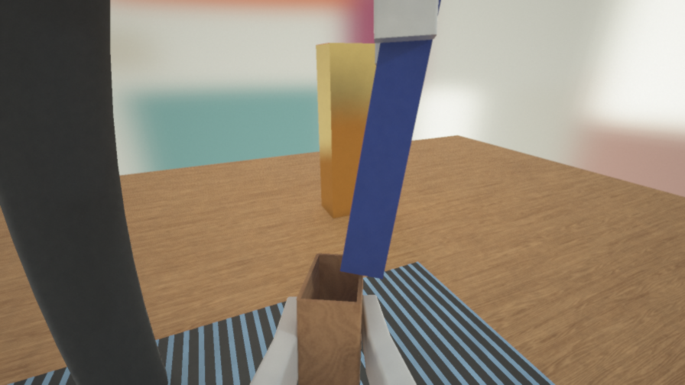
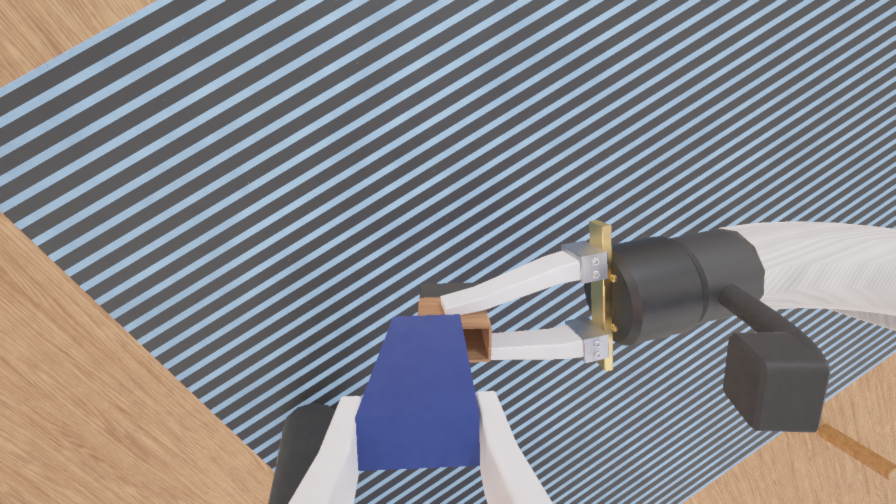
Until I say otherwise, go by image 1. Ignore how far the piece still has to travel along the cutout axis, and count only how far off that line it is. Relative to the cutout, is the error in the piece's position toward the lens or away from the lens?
Away from the lens
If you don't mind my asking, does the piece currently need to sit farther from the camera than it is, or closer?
closer
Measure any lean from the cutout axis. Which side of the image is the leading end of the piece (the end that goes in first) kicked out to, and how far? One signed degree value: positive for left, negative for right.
9°
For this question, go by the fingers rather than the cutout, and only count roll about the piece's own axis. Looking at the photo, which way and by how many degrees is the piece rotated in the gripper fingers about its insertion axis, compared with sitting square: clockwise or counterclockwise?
counterclockwise, 2°
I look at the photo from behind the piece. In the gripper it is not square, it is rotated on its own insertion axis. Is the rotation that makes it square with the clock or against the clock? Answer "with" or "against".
with
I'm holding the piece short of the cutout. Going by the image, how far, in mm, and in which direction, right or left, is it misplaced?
12 mm, right
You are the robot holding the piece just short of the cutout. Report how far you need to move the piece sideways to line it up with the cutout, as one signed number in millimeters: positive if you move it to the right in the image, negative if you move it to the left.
-12 mm
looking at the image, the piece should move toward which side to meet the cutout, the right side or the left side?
the left side
